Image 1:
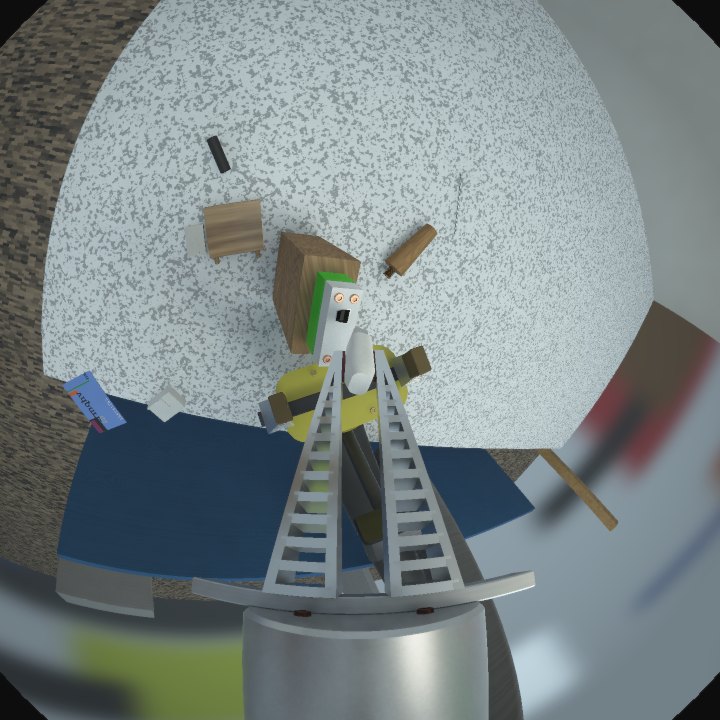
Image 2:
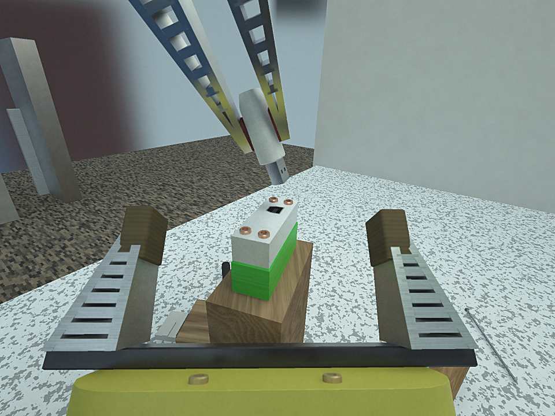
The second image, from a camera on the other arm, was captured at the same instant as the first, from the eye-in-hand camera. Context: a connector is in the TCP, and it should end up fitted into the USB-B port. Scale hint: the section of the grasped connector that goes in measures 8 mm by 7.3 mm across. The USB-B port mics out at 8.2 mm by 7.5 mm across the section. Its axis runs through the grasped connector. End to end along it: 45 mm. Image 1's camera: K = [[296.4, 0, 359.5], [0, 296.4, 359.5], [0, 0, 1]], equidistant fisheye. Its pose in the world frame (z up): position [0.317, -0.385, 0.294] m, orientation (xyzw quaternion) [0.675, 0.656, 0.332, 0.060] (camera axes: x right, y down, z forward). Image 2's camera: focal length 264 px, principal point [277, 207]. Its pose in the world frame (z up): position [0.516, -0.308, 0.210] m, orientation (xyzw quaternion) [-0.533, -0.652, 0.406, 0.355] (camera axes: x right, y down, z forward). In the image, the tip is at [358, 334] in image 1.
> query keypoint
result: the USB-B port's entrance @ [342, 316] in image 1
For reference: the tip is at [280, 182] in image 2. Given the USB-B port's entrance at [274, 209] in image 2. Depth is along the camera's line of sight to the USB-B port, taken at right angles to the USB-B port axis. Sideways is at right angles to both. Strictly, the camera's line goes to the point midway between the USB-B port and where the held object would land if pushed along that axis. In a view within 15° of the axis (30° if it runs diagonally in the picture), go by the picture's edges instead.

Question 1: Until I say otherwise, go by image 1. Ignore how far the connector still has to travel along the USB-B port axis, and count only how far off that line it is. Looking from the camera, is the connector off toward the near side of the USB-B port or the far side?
Far side
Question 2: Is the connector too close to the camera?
No.
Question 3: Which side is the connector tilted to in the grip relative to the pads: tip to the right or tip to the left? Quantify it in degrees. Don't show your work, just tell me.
0°
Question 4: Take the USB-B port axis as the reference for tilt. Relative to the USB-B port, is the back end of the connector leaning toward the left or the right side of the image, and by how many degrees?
Toward the left side, 16 degrees
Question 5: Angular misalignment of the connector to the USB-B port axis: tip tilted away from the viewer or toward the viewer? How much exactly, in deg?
14° away
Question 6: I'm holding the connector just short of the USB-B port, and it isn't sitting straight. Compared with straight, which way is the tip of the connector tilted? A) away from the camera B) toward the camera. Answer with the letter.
A
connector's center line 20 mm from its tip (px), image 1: [359, 353]
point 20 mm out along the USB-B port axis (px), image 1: [355, 331]
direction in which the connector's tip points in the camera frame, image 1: [-0.01, -0.52, 0.85]
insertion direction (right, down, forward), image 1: [-0.37, -0.52, 0.77]
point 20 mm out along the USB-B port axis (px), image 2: [275, 174]
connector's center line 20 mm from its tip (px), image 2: [267, 144]
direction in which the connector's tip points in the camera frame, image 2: [0.32, 0.89, 0.33]
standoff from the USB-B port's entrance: 17.5 mm
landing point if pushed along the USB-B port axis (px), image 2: [279, 212]
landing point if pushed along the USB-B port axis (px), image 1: [347, 321]
